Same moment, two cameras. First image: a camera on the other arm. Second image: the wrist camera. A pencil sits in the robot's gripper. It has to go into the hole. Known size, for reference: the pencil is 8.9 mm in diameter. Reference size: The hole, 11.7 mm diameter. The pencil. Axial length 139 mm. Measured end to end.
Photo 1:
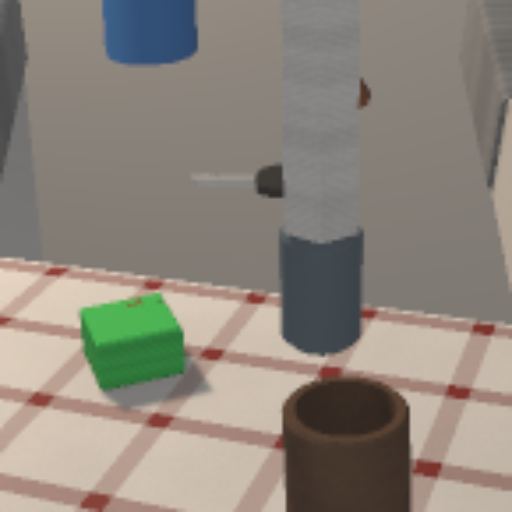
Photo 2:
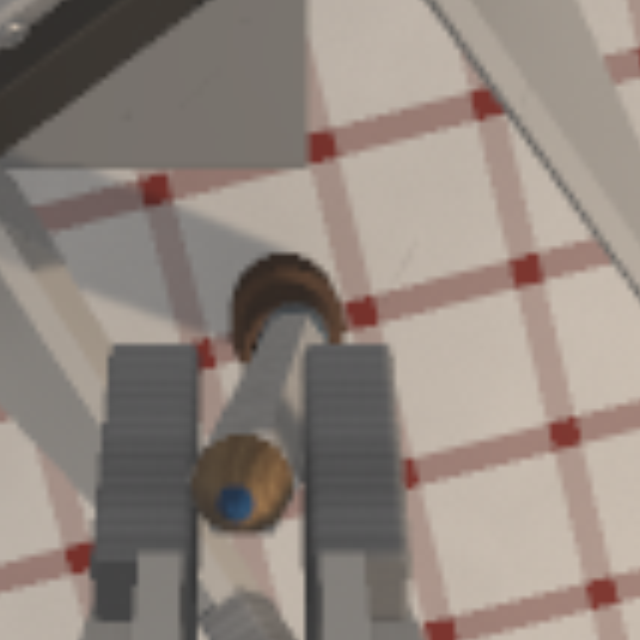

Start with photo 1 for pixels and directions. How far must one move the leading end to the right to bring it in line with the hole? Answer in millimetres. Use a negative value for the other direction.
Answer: 2.4
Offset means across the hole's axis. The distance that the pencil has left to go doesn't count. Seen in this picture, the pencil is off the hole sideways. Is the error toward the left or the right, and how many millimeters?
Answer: Toward the left, 2.4 mm
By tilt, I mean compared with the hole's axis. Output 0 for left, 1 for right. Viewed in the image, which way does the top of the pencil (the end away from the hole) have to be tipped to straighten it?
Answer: 0
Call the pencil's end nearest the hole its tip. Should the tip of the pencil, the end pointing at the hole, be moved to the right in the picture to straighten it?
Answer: Yes
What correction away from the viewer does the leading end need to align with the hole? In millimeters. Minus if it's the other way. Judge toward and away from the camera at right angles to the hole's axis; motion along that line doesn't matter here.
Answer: 3.4
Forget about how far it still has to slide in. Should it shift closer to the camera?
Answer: No
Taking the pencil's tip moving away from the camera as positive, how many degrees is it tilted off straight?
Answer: 3°
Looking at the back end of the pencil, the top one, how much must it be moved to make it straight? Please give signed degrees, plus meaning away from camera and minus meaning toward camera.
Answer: +3°
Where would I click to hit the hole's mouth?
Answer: [345, 407]
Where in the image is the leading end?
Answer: [321, 338]
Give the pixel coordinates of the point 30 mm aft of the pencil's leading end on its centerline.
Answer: [320, 81]
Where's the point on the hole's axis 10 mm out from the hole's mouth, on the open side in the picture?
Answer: [342, 328]
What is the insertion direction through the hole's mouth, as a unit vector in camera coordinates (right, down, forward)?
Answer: [0.05, 0.96, 0.26]
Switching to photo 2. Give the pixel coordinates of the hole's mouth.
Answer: [292, 356]
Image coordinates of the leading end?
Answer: [295, 335]
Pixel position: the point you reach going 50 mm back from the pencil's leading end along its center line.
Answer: [281, 374]
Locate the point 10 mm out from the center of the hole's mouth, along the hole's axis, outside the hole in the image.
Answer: [293, 365]
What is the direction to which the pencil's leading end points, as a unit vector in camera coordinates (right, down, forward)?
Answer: [0.05, -0.15, 0.99]
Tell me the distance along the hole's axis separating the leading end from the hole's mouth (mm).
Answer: 10.7 mm
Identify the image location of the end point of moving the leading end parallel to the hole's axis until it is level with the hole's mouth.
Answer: [293, 327]
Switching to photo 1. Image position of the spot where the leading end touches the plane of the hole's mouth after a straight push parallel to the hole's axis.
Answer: [324, 424]
